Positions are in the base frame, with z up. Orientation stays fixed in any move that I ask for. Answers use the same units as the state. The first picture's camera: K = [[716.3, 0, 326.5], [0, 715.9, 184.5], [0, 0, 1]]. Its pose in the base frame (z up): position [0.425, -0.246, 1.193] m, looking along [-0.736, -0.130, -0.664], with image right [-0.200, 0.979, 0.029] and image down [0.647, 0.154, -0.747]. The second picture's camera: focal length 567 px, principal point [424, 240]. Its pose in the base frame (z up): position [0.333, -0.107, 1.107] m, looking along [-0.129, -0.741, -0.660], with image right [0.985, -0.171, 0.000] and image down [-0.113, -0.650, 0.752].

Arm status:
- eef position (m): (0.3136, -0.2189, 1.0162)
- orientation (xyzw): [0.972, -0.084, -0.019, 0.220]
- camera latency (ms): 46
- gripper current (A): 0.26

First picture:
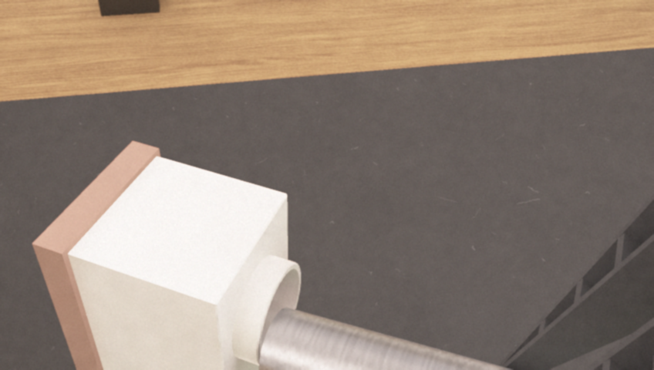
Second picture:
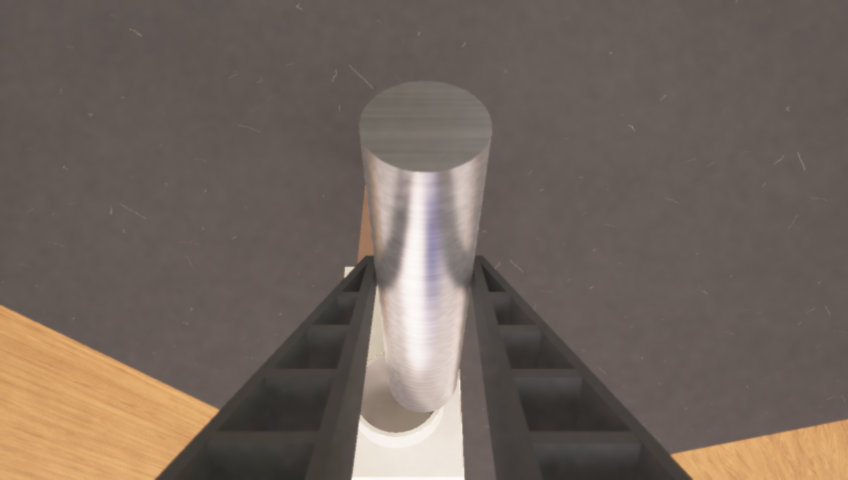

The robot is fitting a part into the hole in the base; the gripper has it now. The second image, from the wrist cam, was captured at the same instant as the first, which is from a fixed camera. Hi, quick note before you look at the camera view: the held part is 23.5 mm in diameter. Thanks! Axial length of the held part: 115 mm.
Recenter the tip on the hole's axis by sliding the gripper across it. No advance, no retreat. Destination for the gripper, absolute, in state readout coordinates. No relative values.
(0.3050, -0.2174, 1.0197)
